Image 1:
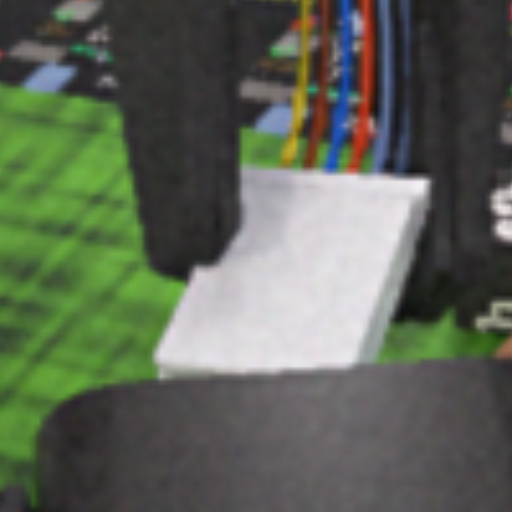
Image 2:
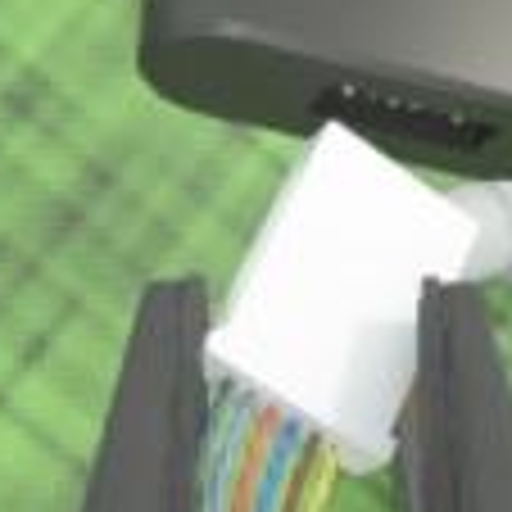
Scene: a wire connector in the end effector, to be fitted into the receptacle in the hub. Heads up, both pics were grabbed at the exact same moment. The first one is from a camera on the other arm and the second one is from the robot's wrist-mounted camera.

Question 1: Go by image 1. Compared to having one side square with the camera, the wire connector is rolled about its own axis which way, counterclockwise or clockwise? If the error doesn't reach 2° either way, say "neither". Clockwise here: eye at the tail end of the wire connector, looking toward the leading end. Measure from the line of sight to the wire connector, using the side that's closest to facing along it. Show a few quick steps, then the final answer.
Across its leading end, its midline runs from [158, 382] to [349, 403]
Square to the camera, that would run from [159, 353] to [345, 430]
So it's rolled about 24° clockwise
Final answer: clockwise
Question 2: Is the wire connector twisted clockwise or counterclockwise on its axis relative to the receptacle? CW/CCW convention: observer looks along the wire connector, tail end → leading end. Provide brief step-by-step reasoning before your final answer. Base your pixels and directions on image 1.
Across its leading end, its midline runs from [158, 382] to [349, 403]
Matched to the receptacle, that would run from [157, 374] to [350, 411]
So it's rolled about 6° clockwise
Final answer: clockwise
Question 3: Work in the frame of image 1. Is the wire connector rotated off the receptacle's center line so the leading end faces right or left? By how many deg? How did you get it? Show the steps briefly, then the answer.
Leading end at [252, 392]
20 mm back along its center line: [322, 221]
If it were straight, that would be at [236, 215]
The difference has a component of 85.8 px right
At about 12.25 px/mm, that's 85.8 / 12.25 = 7.0 mm
Its tail end leans asin(7.0 / 20) = 20° that way, so its leading end points left
Final answer: left, 20°
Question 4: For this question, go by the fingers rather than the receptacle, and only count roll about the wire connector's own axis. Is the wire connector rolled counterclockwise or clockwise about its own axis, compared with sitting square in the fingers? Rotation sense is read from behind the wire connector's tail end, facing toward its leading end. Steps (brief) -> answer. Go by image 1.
Across its leading end, its midline runs from [158, 382] to [349, 403]
Square in the fingers, that would run from [161, 347] to [342, 436]
So it's rolled about 29° clockwise
Final answer: clockwise
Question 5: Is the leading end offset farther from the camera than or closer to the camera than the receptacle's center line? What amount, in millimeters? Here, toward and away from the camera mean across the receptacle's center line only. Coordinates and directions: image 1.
farther, 1.6 mm
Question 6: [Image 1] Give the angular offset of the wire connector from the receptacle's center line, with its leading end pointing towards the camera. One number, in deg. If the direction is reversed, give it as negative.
1
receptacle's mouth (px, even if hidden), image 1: [256, 426]
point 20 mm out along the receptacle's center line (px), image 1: [238, 240]
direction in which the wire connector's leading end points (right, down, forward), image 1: [-0.27, 0.74, -0.62]
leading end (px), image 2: [393, 181]
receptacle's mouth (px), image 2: [404, 120]
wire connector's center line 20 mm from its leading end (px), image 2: [300, 380]
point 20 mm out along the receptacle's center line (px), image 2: [395, 345]
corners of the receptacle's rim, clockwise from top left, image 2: [328, 83], [502, 127], [474, 154], [305, 112]
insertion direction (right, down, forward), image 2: [0.06, -0.92, 0.38]
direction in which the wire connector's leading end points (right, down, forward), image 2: [0.38, -0.80, 0.46]
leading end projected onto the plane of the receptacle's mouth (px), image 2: [395, 129]
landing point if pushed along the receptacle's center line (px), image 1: [257, 441]
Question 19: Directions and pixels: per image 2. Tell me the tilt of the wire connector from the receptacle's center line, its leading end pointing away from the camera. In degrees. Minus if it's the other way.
8
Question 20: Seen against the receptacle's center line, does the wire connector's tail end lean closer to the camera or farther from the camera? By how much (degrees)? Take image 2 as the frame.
closer, 8°
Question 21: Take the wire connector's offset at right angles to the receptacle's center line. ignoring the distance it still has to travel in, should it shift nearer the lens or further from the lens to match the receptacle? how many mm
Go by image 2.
nearer the lens, 1.5 mm
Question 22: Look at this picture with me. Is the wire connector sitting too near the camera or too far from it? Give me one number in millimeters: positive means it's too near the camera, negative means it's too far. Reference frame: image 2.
-1.5 mm
